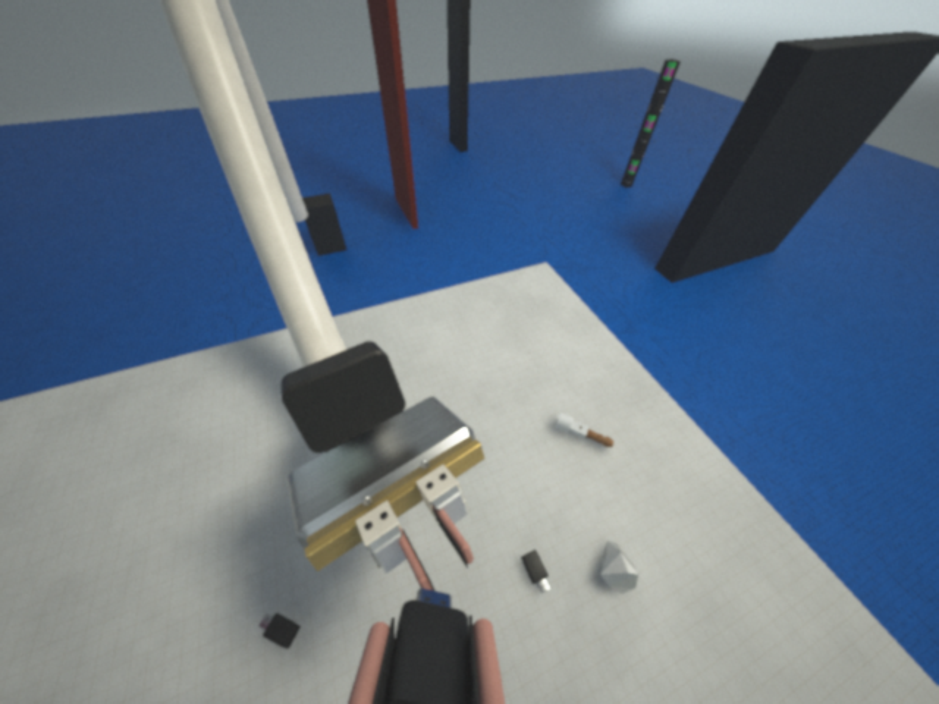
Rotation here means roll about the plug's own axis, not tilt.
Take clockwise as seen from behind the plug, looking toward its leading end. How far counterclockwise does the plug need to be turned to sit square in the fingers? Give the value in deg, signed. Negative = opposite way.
14
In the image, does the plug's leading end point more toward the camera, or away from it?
Away
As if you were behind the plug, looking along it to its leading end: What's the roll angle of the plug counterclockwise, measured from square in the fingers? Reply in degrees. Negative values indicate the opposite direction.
-14
